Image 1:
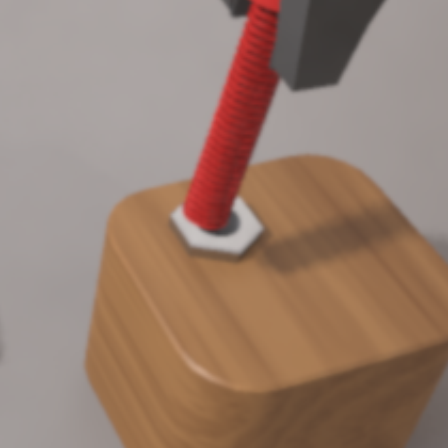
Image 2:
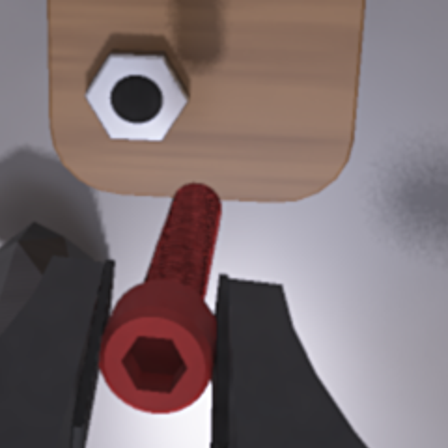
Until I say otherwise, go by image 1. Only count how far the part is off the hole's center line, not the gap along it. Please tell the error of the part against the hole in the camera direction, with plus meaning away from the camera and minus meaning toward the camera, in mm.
-15 mm

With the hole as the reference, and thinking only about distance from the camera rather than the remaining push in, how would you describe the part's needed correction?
Further from the camera

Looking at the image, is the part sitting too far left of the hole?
Yes

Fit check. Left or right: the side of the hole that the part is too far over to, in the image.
Left

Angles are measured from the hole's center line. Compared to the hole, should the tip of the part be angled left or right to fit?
Right.

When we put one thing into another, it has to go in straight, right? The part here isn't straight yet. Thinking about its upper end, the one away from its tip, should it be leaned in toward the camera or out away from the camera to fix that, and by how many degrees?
In toward the camera, 8 degrees.
